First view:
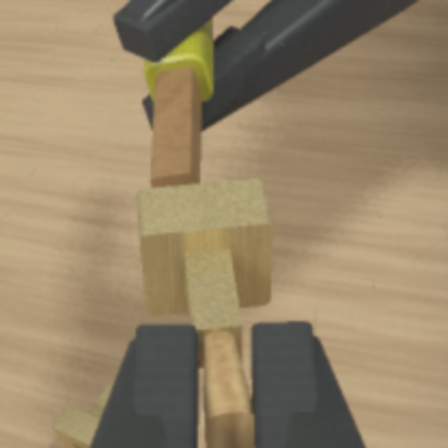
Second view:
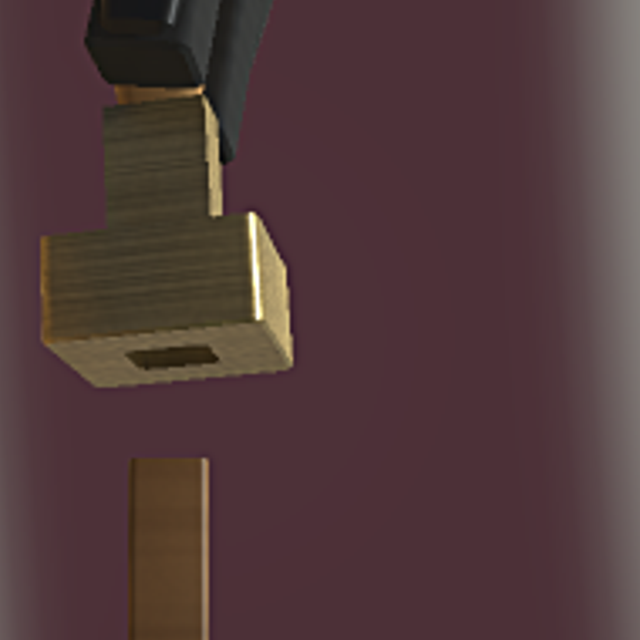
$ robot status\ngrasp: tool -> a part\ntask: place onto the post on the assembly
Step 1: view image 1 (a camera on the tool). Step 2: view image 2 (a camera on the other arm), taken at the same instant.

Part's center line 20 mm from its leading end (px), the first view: (217, 341)
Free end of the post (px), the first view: (175, 190)
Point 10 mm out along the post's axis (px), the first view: (174, 241)
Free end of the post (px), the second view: (168, 468)
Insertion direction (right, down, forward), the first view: [-0.02, -0.60, 0.80]

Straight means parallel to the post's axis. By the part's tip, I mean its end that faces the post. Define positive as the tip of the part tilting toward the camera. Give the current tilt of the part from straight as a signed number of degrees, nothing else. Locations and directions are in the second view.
-5

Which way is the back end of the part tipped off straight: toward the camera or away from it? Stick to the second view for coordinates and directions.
The back end is tipped toward the camera.

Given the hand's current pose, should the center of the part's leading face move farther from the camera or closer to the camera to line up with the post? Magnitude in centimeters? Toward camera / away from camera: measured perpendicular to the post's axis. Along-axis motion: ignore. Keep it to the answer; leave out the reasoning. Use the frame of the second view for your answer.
0.4 cm farther

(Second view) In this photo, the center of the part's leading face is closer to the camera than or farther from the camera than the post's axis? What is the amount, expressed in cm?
0.4 cm closer

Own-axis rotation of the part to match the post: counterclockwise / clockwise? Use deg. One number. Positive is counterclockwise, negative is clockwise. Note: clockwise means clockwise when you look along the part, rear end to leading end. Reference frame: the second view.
12

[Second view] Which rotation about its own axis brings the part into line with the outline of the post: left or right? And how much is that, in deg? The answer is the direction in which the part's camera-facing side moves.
12° right
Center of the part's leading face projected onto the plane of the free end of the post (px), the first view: (201, 184)

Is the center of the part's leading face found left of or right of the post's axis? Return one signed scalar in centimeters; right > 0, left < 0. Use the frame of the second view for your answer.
0.0
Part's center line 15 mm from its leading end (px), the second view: (163, 180)
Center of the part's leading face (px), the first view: (201, 225)

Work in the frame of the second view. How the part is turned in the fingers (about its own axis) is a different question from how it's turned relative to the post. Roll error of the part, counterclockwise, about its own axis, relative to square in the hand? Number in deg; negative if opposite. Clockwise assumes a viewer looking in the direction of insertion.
0
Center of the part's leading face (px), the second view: (173, 357)
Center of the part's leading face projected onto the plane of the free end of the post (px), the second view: (173, 455)
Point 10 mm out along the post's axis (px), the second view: (168, 351)
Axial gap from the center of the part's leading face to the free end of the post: 0.8 cm

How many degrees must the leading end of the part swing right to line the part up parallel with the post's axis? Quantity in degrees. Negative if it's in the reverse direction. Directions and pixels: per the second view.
-3

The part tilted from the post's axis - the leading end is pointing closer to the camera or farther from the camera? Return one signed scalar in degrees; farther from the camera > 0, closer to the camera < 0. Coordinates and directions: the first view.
-1
